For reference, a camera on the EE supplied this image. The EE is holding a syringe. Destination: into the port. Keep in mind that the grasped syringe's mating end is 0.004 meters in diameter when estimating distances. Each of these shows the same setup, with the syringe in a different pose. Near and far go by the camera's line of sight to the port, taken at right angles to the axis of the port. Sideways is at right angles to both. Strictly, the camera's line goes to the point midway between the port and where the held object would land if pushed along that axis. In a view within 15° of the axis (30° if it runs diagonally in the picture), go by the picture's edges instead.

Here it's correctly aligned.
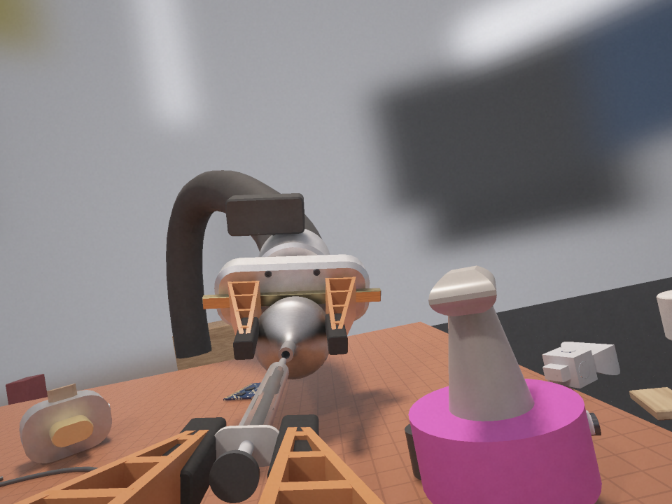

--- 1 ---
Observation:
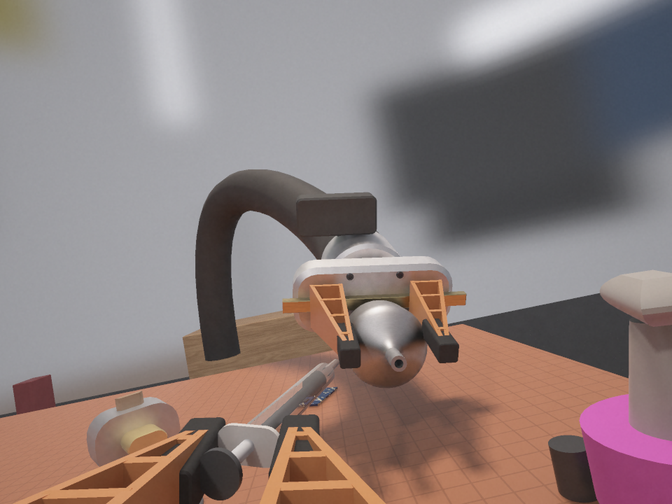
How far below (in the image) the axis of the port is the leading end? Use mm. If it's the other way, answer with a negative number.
-1.4
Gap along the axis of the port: 1.8 mm

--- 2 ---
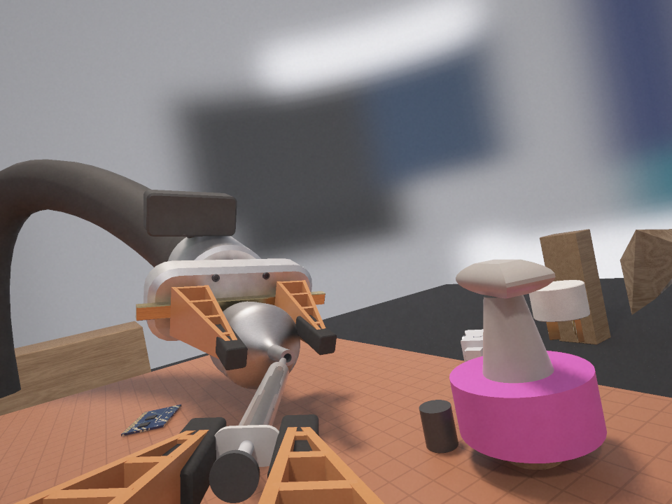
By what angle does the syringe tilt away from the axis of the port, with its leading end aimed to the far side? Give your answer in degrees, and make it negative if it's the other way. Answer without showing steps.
23.3
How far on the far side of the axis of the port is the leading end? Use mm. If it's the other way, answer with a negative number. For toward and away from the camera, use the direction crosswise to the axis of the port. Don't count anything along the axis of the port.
-1.9
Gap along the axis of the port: 0.9 mm

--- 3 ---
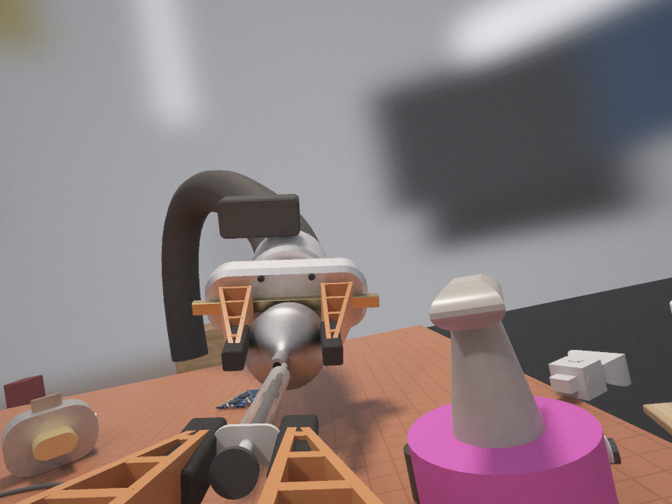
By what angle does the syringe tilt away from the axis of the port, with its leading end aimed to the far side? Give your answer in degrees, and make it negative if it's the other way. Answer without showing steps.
1.5
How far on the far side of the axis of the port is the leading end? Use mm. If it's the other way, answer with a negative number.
-1.6
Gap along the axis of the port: 0.4 mm

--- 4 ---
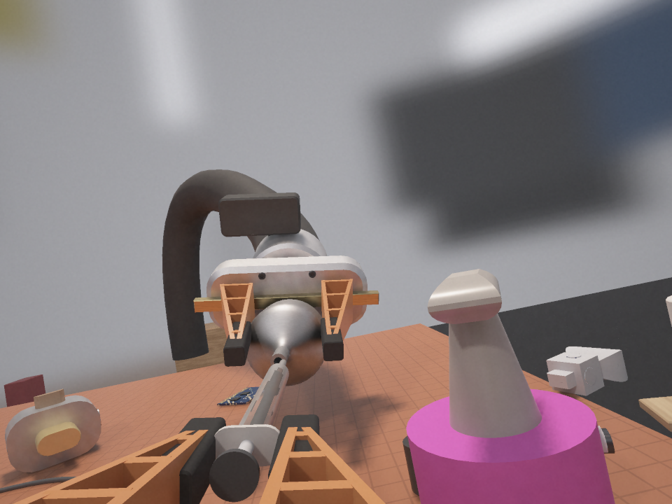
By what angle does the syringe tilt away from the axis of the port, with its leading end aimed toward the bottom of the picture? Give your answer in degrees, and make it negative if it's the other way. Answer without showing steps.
0.6
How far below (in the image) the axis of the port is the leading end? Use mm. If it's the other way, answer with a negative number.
-0.2
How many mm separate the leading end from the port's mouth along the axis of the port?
Hard to tell when looking along the axis: about 0 to 9 mm. A look from the side would settle it.
